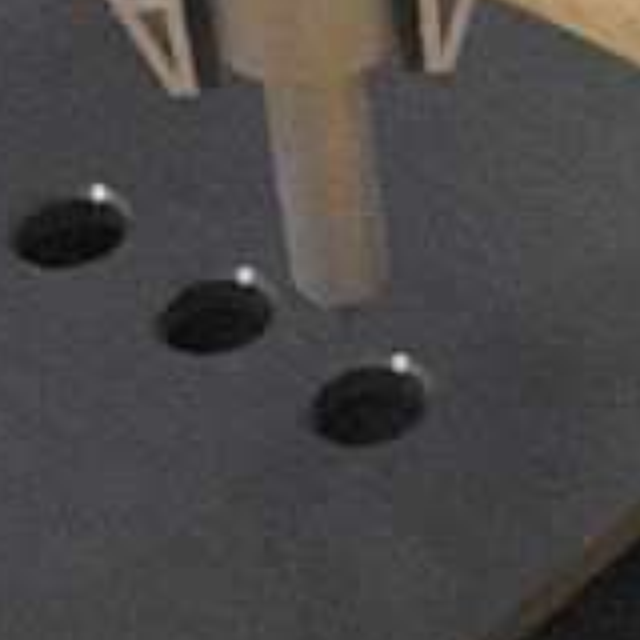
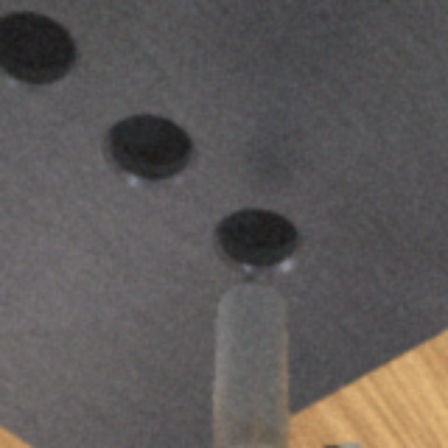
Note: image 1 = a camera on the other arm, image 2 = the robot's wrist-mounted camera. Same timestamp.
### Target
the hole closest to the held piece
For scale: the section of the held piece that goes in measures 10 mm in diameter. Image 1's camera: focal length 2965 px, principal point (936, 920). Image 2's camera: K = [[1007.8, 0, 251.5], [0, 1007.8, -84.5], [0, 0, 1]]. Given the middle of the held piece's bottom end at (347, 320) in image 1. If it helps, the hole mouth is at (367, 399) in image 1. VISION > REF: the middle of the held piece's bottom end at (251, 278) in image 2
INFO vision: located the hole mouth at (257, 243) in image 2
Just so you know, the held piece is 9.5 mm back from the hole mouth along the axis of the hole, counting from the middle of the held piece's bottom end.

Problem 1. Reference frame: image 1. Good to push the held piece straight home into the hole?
Not yet. Swing the held piece's back end 4° to the left and 2° toward the viewer, pivoting on its tip. Move the held piece 2.2 mm toward the viewer. Then push it straight in.
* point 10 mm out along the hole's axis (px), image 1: (350, 330)
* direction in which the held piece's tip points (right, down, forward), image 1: [-0.03, 0.65, 0.76]
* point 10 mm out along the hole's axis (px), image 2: (253, 291)
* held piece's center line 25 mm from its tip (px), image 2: (251, 420)
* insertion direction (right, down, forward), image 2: [0.07, -0.46, 0.89]
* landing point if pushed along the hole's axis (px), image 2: (256, 233)
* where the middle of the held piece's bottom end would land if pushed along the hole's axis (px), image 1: (364, 386)

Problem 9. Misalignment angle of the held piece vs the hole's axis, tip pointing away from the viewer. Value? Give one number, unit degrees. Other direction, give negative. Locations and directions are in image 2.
3

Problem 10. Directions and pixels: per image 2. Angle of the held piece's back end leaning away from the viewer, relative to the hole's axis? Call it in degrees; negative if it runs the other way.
-3
